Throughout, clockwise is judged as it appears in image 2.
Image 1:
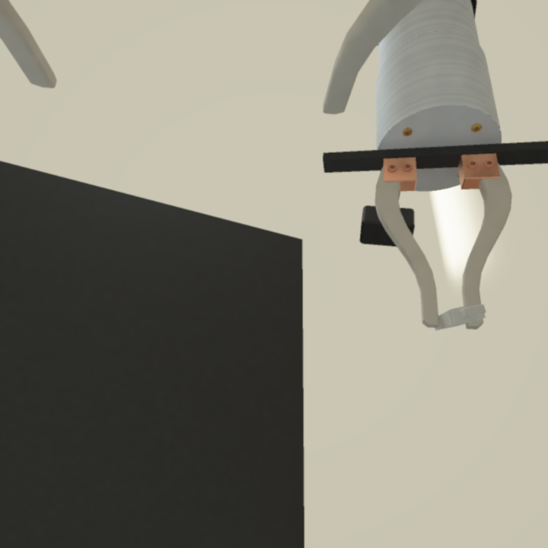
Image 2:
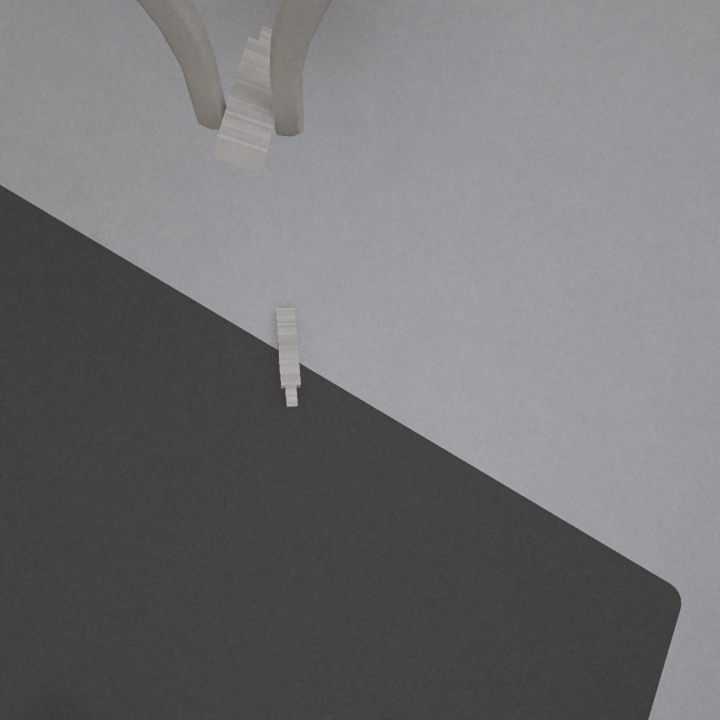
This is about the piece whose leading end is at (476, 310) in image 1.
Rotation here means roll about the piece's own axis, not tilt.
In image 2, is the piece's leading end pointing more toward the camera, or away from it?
away
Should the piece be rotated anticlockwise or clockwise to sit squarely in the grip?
anticlockwise
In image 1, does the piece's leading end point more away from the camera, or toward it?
toward
